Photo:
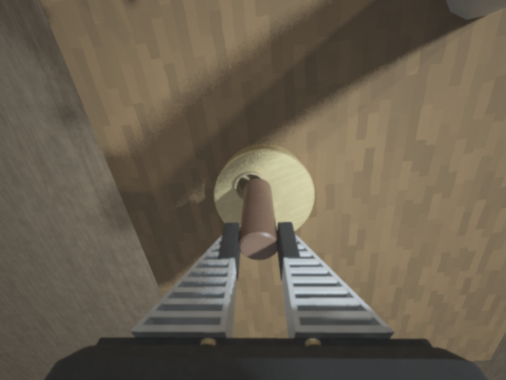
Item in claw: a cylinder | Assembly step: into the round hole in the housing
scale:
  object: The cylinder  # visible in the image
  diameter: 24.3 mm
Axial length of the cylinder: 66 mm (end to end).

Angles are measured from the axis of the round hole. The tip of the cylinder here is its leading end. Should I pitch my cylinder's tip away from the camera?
Yes.
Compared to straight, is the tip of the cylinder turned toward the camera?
Yes
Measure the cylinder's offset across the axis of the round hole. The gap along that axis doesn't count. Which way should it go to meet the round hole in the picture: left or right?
Left
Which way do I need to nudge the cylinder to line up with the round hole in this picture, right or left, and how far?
Left, 6.3 mm
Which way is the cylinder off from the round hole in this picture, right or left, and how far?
Right, 6.3 mm
